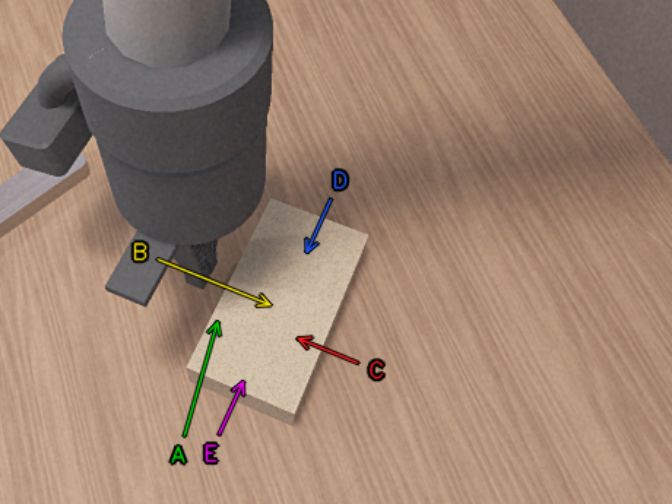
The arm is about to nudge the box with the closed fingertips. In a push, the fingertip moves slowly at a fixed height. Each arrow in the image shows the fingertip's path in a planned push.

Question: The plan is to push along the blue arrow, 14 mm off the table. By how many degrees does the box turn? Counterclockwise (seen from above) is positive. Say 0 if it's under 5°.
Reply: 0
